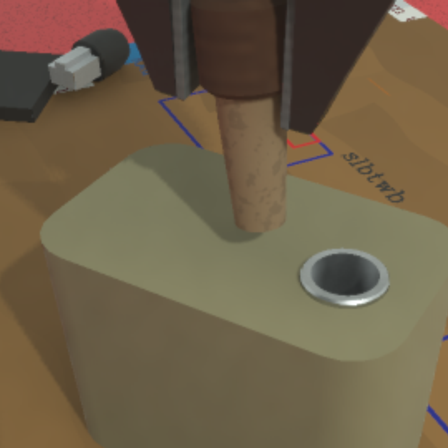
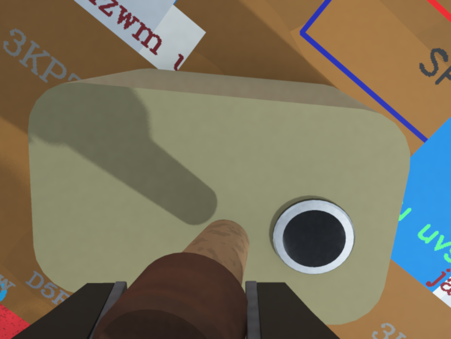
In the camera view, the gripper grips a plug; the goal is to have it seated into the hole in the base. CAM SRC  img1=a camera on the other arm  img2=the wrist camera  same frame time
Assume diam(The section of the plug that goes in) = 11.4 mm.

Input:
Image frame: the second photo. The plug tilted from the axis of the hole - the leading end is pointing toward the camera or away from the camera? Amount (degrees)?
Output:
away, 5°
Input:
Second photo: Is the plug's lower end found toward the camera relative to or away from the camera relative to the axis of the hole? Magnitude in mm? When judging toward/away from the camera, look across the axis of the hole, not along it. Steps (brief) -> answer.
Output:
The second photo: leading end at [225, 242], hole at [314, 239]
The first photo: leading end at [260, 220], hole at [345, 273]
Let g be the gap along the axis, d the offset away from the second photo's camera, and s the offset to the right in the second photo
s ≈ -17.0 mm
In the second photo it looks -3.0 mm out along the axis: 0.44 g + 0.88 d + 0.2 s = -3.0
In the first photo it looks 8.2 mm out along the axis: 0.8 g - 0.58 d - 0.14 s = 8.2
Solving: g = 5.6 mm, d = -2.3 mm
Answer: toward, 2.3 mm
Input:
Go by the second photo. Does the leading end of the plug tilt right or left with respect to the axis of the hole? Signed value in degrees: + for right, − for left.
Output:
6
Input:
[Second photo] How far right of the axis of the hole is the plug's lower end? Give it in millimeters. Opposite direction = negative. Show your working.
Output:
Leading end at [225, 242], hole at [314, 239]
Gap along the axis ≈ 5.5 mm
Pushed straight in, it lands at [227, 230]
Its miss has a component of 86.0 px left
Scale that way ≈ 5.06 px/mm
Offset = 86.0 / 5.06 = 17.0 mm
Answer: -17.0
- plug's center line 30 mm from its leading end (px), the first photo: [246, 39]
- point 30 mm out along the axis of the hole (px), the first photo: [360, 110]
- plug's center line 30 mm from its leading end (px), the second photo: [176, 333]
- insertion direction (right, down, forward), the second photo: [0.08, -0.28, 0.96]
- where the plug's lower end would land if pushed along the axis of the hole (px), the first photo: [260, 246]
